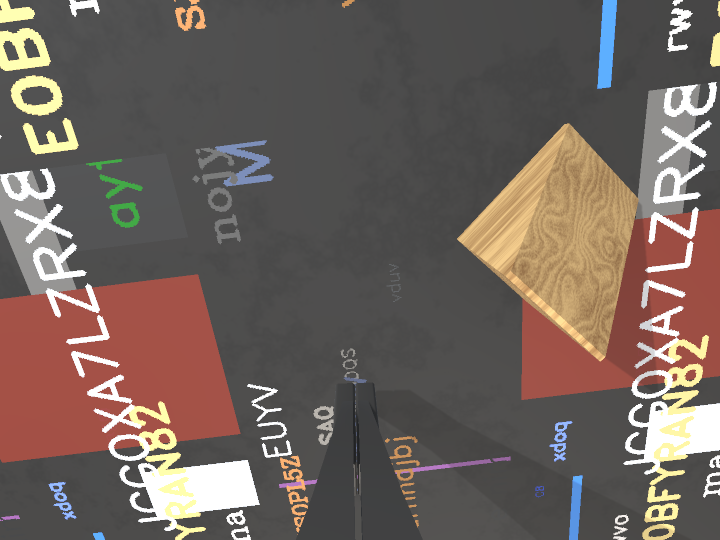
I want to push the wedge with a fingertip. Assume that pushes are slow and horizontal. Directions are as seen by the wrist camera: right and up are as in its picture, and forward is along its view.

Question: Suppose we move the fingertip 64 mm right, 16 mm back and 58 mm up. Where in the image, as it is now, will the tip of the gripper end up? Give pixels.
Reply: (526, 257)

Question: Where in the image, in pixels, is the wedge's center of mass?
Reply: (550, 244)

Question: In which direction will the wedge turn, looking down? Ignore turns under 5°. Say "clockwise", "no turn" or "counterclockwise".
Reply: no turn

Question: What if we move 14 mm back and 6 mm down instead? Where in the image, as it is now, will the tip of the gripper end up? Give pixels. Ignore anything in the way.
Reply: (354, 423)

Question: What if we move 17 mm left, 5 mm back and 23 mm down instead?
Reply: (314, 458)

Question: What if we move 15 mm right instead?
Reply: (391, 396)

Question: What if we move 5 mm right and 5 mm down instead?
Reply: (368, 407)

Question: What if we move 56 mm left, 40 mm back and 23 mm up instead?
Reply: (173, 368)

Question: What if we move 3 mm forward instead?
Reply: (355, 394)
